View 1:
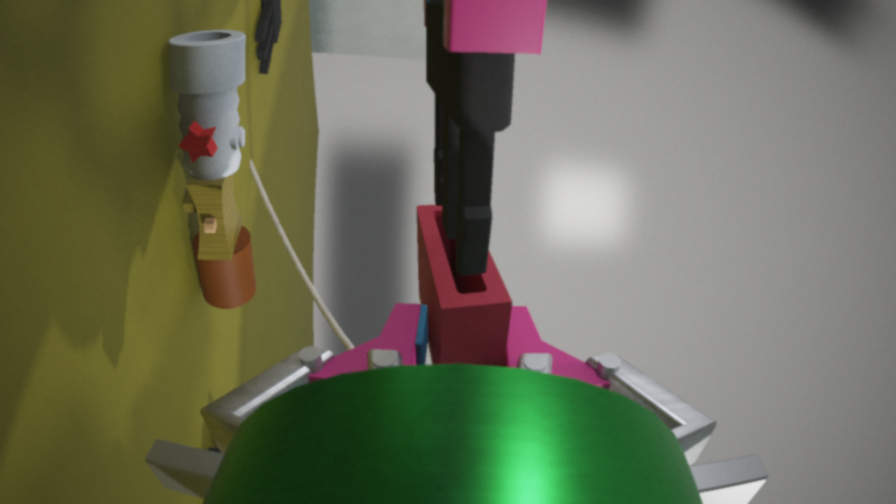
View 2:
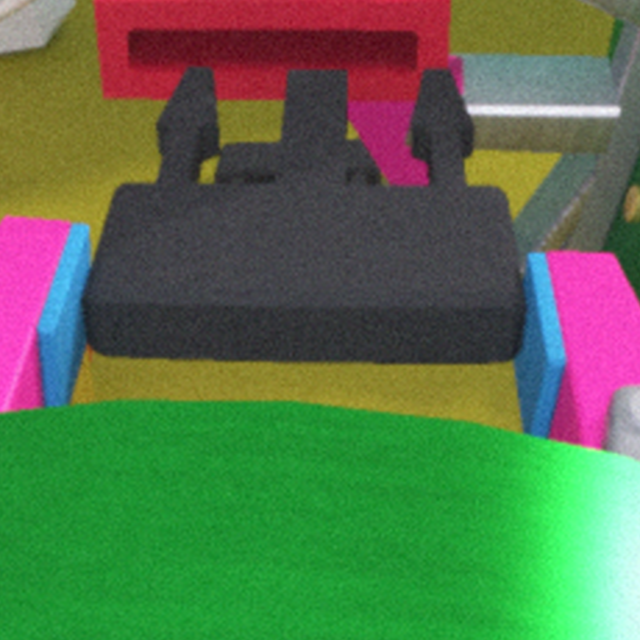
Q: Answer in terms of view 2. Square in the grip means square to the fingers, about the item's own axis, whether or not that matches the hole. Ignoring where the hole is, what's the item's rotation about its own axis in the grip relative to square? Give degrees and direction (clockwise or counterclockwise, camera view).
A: 4° counterclockwise
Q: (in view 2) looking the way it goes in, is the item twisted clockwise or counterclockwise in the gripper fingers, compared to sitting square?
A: counterclockwise
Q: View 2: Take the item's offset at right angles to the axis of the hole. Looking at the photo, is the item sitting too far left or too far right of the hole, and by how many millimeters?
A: Too far right, 5.7 mm
